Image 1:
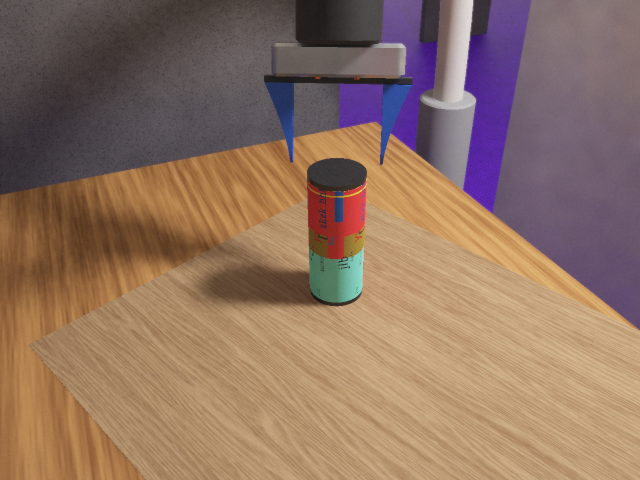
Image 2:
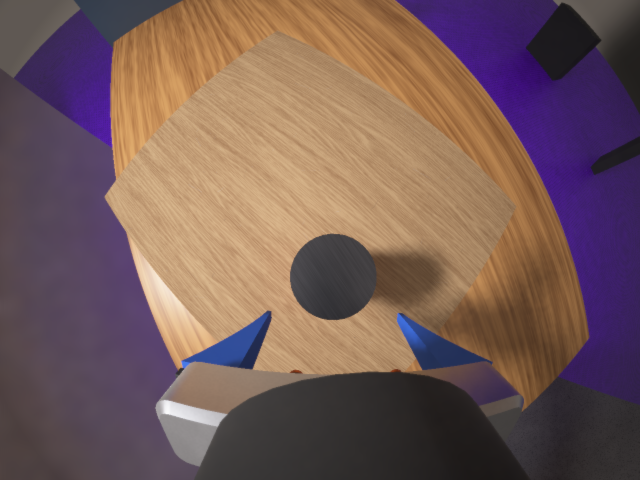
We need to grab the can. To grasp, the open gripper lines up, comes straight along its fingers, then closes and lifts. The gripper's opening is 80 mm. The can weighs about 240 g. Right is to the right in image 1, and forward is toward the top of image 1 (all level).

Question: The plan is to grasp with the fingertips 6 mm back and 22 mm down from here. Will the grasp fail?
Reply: Yes.
